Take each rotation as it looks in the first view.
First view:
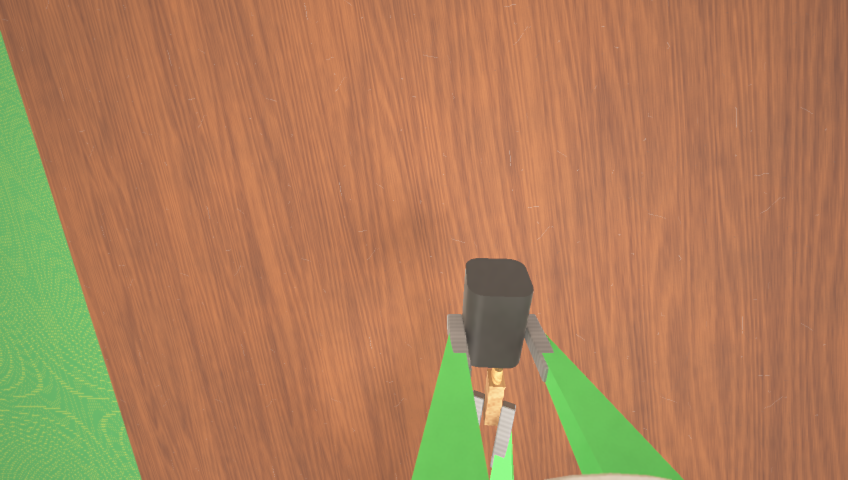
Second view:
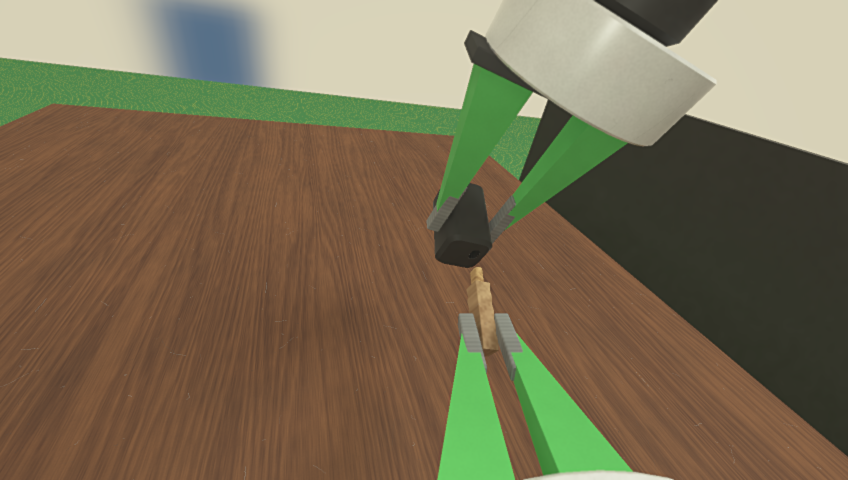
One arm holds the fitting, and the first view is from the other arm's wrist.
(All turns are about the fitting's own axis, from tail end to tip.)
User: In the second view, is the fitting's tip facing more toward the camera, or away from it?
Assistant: away
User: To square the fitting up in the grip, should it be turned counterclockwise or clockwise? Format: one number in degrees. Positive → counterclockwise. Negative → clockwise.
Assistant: -19
